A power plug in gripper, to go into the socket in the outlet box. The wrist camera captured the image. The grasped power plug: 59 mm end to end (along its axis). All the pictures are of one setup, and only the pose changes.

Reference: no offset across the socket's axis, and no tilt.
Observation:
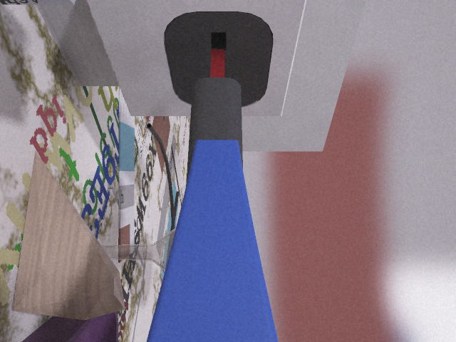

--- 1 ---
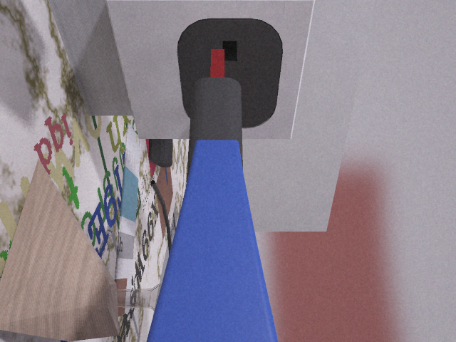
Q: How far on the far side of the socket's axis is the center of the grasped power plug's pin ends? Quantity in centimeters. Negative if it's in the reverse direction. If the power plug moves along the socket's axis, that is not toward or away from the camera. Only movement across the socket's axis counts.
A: -0.28
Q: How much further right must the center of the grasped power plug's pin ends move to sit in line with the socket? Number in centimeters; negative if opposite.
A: 0.37
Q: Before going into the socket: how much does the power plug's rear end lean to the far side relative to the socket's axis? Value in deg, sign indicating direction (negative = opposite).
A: 15
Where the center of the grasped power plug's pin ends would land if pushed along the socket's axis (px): (219, 73)
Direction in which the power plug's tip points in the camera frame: [0.00, -0.87, 0.49]
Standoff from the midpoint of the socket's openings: 0.51 cm

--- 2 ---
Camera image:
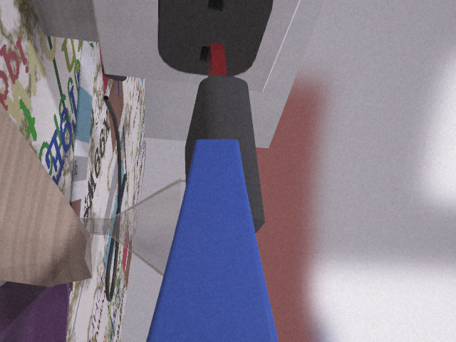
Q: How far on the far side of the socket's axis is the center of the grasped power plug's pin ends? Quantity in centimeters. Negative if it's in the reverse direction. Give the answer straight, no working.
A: 0.60
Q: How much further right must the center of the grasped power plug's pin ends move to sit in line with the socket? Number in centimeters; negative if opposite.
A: 0.08
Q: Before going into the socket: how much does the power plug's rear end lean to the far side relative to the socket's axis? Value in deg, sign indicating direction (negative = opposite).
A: 3
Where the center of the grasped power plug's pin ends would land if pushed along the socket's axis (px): (209, 44)
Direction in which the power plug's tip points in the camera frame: [-0.08, -0.91, 0.42]
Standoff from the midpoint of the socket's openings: 1.39 cm

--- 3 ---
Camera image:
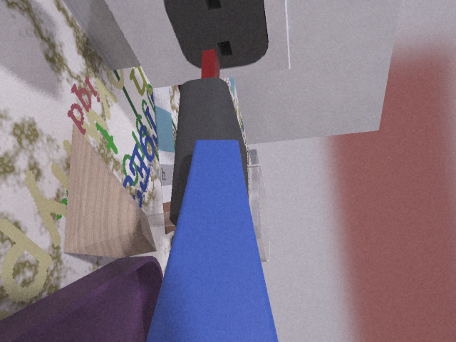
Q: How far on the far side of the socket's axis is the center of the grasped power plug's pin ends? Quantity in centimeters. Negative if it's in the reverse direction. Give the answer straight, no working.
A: -0.02
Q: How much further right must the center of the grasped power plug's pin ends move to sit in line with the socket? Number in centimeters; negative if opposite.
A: -0.03
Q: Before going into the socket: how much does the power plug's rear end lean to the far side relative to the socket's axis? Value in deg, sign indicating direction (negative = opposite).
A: 0
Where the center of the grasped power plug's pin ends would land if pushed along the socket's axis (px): (219, 25)
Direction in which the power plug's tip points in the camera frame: [0.00, -0.87, 0.49]
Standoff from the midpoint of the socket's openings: 2.78 cm

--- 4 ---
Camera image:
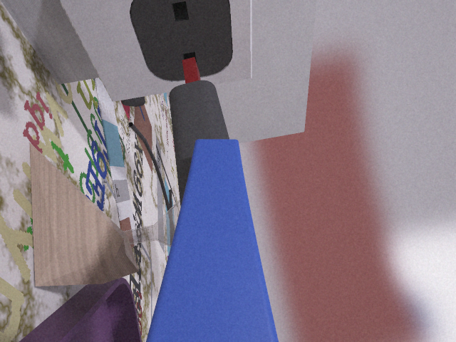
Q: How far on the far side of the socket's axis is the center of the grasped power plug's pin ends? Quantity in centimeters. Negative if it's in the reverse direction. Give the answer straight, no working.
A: 0.15
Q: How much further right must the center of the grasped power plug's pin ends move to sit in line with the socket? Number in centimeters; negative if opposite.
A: -0.15
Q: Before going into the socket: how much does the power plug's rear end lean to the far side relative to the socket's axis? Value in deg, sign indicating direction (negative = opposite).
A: -3
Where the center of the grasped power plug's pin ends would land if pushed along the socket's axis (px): (190, 40)
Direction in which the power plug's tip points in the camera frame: [-0.17, -0.83, 0.54]
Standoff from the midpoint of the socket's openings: 2.53 cm

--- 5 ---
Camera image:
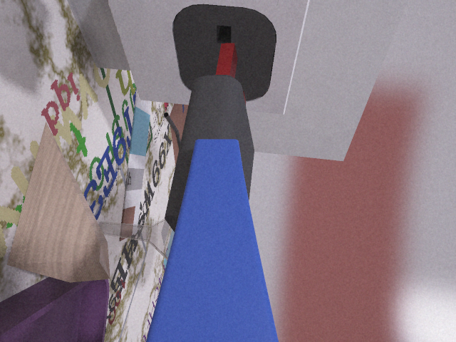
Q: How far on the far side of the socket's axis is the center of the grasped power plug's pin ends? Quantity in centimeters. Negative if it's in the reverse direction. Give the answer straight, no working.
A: -0.63
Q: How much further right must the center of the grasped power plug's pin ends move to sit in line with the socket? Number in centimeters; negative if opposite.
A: -0.45
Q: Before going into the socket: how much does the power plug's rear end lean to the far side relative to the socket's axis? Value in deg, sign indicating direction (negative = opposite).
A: 4
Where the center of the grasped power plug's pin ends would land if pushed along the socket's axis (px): (239, 49)
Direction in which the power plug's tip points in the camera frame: [0.13, -0.90, 0.42]
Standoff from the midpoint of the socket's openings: 1.21 cm
